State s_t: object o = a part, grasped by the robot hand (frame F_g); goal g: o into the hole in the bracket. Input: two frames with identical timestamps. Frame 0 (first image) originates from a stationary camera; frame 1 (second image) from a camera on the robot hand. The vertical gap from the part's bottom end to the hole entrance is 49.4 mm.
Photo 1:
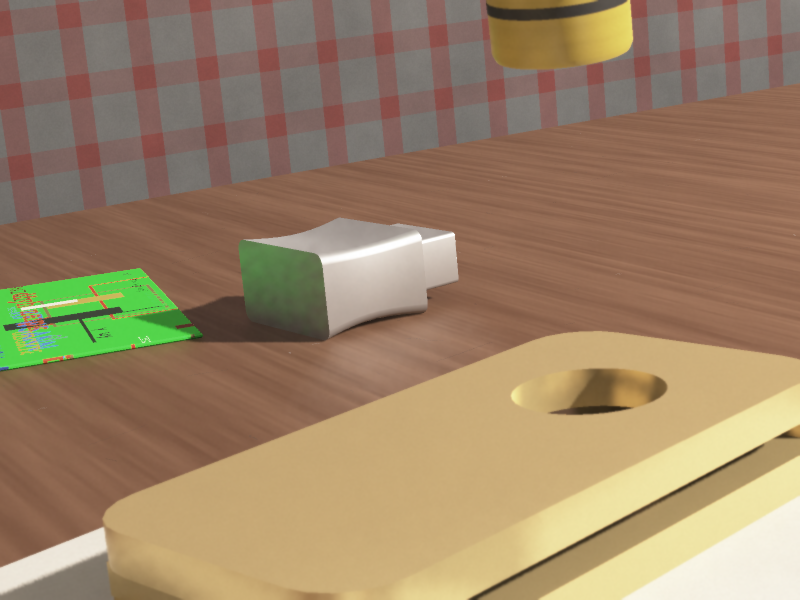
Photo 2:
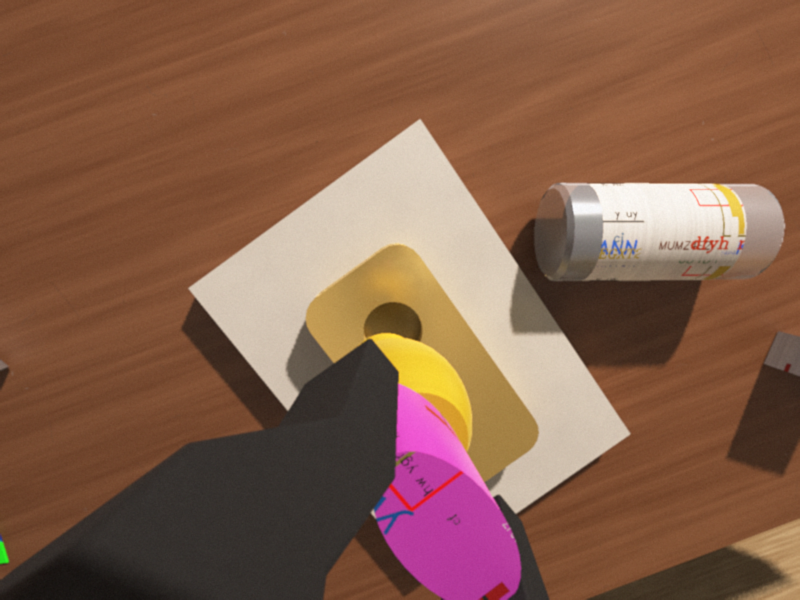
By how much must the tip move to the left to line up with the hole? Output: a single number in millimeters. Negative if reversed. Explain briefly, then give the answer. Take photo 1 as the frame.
Tip at (562, 53), hole at (589, 390)
Gap along the axis ≈ 49.4 mm
Pushed straight in, it lands at (585, 381)
Its miss has a component of 3.0 px to the left
Scale that way ≈ 6.73 px/mm
Offset = 3.0 / 6.73 = 0.4 mm
So: -0.4

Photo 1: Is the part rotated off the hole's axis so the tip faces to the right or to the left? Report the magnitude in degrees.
1 deg right

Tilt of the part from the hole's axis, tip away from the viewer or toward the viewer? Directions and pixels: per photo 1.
Away

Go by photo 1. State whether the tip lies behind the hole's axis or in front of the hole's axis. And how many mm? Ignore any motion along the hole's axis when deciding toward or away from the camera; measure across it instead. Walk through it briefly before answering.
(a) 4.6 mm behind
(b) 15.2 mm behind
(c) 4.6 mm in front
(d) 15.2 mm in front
Photo 1: tip at (562, 53), hole at (589, 390)
Photo 2: tip at (384, 367), hole at (393, 331)
Let g be the gap along the axis, d the offset away from photo 1's camera, and s the offset to the right in photo 1
s ≈ -0.4 mm
In photo 1 it looks 48.6 mm out along the axis: 0.96 g + 0.29 d = 48.6
In photo 2 it looks -4.3 mm across the axis (right is positive): -0.9 d + 0.43 s = -4.3
Solving: g = 49.2 mm, d = 4.6 mm
So: a
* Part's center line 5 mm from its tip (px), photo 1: (559, 18)
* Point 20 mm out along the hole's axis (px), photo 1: (580, 259)
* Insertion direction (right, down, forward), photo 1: [0.09, 0.97, 0.23]
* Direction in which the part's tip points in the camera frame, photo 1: [0.12, 0.93, 0.34]
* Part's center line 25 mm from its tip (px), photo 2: (398, 404)
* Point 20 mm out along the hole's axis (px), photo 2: (395, 343)
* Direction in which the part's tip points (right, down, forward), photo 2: [-0.18, -0.20, 0.96]
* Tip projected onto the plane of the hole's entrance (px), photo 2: (381, 329)
